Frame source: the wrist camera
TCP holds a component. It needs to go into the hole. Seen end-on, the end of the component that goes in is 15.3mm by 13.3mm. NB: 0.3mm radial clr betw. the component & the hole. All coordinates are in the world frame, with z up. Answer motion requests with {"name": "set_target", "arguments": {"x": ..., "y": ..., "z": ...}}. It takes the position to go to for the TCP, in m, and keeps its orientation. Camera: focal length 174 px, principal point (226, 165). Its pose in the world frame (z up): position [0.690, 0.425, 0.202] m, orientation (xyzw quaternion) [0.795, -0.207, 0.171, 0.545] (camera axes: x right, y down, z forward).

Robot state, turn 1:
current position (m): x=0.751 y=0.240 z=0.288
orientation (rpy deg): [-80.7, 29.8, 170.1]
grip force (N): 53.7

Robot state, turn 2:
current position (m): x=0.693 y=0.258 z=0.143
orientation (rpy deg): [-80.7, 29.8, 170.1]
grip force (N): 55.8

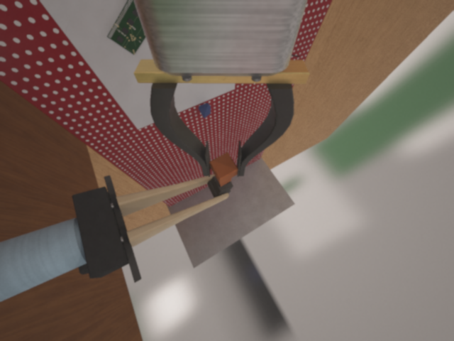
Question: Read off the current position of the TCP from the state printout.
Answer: x=0.693 y=0.258 z=0.143
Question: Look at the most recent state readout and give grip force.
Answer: 55.8 N
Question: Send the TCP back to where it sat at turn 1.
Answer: {"name": "set_target", "arguments": {"x": 0.751, "y": 0.240, "z": 0.288}}
